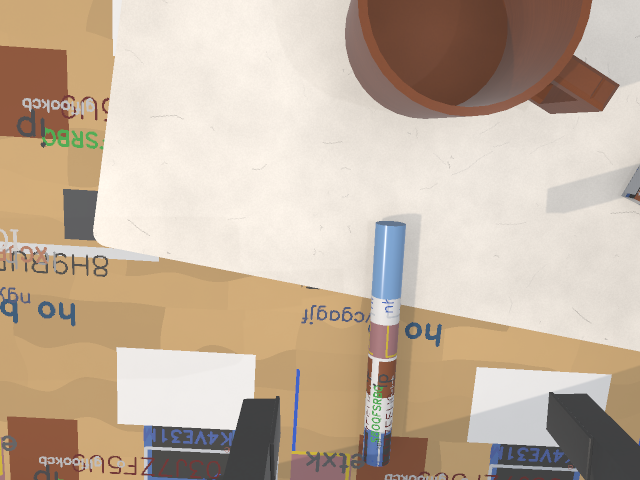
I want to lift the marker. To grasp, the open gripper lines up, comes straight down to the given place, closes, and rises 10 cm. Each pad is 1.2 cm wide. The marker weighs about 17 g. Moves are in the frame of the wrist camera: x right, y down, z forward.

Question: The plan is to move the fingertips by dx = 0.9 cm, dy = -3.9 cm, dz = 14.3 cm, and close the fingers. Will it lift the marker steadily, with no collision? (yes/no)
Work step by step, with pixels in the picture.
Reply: Open fingertips: (315, 259) and (455, 258)
Their height above the table: 0.6 cm
Way in: clear.
The fingers overlap it by 1.0 cm from their tips.
Width at the pads: 1.6 cm
Once gripped, the pads press on it head-on.
Weight: about 17 g
Center of mass: (383, 345), 5.0 cm horizontally from the middle of where it's gripped
The pads can hold that.
Answer: yes
